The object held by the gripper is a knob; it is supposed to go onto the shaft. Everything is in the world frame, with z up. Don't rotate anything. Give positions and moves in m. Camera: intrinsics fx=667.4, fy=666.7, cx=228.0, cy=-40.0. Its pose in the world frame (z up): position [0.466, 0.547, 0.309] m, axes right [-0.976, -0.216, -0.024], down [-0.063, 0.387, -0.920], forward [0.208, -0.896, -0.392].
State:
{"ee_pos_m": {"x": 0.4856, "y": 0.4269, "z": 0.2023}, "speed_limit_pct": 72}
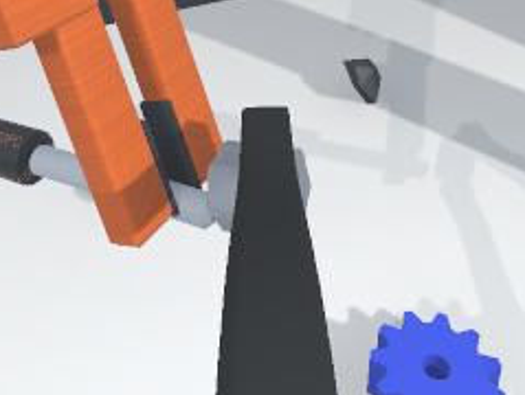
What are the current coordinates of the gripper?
{"x": 0.4856, "y": 0.4269, "z": 0.2023}
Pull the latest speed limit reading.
72%
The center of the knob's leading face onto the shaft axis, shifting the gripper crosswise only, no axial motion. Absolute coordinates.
{"x": 0.4857, "y": 0.4298, "z": 0.1954}
